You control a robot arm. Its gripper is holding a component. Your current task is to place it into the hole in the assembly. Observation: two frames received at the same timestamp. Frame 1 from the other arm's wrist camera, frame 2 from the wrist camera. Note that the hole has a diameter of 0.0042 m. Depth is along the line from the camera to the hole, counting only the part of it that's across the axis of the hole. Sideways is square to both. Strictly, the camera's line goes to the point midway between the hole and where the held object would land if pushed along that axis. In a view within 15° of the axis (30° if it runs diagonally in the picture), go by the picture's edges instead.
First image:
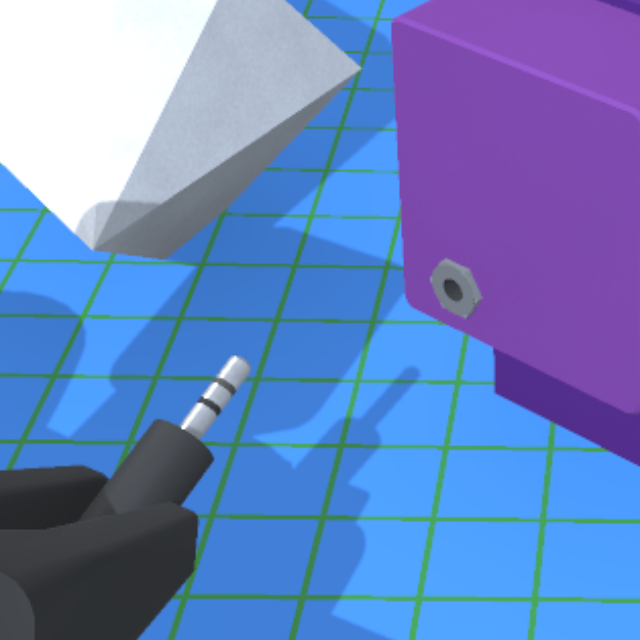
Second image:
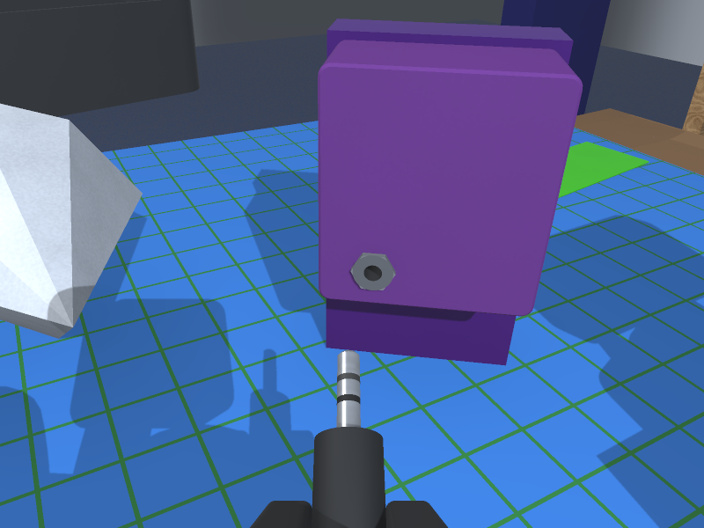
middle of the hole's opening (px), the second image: (372, 273)
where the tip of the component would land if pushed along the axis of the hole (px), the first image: (448, 231)
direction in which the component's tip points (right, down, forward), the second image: [0.00, -0.80, 0.60]
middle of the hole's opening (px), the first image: (453, 290)
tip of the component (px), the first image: (242, 361)

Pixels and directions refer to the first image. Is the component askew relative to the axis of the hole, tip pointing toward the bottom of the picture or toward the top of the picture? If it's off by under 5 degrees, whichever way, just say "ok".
up

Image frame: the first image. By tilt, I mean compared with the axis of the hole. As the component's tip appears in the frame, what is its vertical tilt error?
Tip tilted up

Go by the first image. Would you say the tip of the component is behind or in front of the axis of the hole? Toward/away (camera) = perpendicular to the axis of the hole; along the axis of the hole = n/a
in front

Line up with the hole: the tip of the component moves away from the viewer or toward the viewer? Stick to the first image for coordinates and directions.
away
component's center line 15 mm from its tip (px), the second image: (348, 446)
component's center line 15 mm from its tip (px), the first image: (179, 447)
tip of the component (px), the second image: (348, 353)
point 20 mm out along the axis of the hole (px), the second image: (363, 325)
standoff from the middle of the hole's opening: 42.9 mm
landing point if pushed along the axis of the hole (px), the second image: (372, 229)
